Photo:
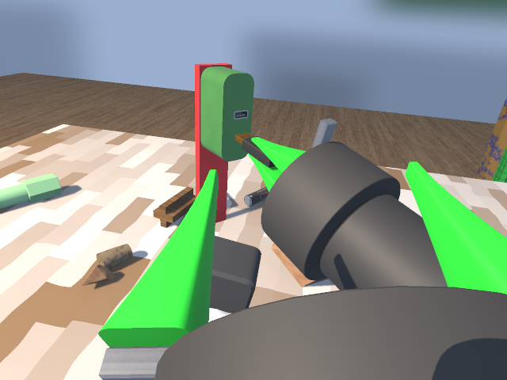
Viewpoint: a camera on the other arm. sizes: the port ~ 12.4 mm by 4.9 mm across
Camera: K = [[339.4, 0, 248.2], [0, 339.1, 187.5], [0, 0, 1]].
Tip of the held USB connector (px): (240, 136)
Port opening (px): (241, 114)
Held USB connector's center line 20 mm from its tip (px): (256, 146)
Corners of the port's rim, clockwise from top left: (235, 112), (247, 111), (246, 116), (234, 118)
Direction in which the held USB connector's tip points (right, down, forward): [-0.60, -0.49, 0.64]
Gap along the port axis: 15 mm
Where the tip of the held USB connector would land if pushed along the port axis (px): (230, 130)
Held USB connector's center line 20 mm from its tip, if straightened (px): (255, 143)
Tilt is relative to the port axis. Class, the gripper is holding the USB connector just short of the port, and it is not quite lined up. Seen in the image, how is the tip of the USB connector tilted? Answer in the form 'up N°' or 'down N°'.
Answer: up 5°
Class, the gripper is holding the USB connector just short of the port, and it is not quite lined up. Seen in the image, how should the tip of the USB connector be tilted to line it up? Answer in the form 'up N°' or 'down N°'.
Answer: down 5°
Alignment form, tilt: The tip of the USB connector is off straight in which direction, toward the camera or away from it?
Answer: The tip is off straight by 4° toward the camera.
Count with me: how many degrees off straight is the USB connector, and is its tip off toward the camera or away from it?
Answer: 4 degrees, toward the camera.
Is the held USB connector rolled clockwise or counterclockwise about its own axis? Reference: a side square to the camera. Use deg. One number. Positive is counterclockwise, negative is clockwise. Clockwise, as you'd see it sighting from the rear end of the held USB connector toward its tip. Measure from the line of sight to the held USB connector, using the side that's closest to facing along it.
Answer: +35
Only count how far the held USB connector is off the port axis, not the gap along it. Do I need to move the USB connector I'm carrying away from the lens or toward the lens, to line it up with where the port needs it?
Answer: I need to move it away from the lens.
